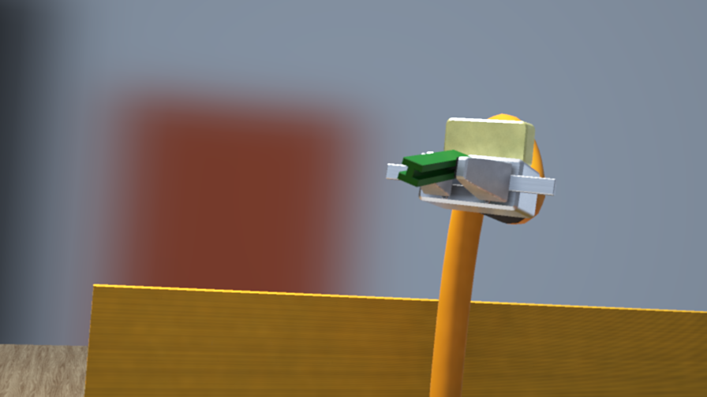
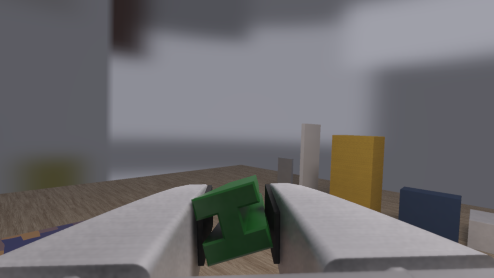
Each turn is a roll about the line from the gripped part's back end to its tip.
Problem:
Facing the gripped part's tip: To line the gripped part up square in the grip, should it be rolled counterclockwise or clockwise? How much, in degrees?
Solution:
counterclockwise, 15°
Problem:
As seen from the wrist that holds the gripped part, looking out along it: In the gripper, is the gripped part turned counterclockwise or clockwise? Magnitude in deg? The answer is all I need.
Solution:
counterclockwise, 15°
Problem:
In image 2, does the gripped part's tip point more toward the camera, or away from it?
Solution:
away
